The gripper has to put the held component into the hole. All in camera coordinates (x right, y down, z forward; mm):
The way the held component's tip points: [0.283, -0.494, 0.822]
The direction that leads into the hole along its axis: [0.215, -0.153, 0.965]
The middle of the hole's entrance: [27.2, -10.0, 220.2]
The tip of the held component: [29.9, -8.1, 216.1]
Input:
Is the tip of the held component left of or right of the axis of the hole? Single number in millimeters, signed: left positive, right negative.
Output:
-4
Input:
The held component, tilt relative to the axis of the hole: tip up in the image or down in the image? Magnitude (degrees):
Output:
21° up
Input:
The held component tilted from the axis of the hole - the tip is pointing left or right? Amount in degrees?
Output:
5° right
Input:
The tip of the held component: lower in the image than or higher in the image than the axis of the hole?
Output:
lower
